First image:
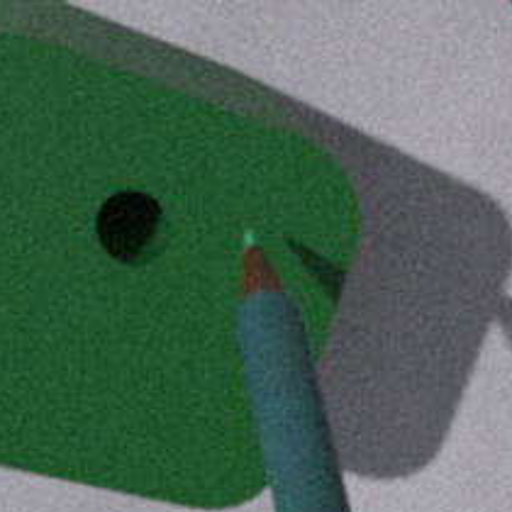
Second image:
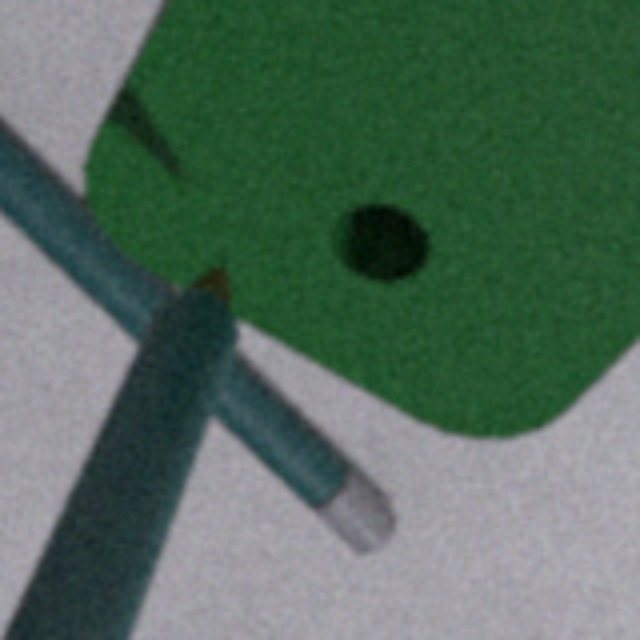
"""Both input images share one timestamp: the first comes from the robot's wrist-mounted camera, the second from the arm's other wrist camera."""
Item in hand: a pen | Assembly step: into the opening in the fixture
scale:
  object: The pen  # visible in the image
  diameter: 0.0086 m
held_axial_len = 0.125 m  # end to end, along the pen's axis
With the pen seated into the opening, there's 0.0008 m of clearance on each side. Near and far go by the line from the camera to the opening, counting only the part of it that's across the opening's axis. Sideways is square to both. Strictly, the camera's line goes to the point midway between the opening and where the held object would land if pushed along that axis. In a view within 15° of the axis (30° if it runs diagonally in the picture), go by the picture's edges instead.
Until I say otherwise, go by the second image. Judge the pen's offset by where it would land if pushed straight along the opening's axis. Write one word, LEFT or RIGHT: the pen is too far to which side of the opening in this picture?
LEFT
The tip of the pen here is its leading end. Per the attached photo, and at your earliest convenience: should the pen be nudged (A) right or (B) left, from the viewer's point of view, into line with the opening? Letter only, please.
A
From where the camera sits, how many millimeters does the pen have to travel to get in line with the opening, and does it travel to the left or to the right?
14.2 mm, to the right
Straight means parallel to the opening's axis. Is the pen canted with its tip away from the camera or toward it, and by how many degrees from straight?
Tip away from the camera, 18.9°
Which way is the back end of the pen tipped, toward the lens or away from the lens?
Toward the lens
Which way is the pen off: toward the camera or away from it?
Away from the camera, 3.0 mm.
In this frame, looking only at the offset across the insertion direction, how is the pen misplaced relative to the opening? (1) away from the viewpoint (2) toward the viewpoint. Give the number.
1
